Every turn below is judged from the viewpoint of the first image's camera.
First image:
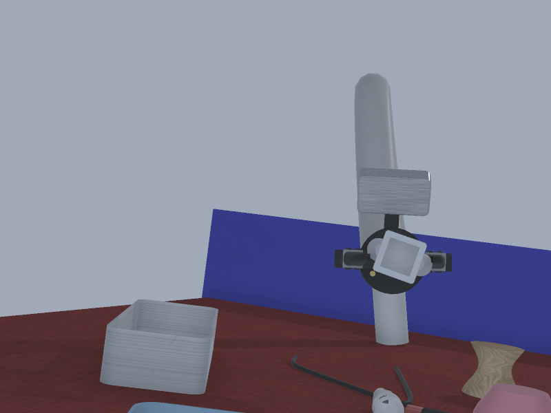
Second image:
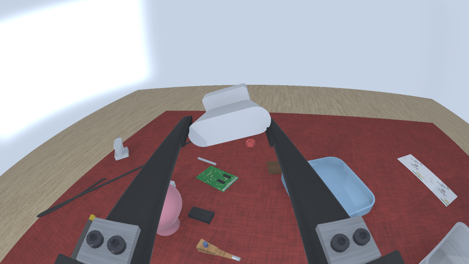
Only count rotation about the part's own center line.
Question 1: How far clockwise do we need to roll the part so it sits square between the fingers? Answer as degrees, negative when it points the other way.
-17.9
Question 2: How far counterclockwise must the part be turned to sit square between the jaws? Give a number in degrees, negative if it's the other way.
+17.9
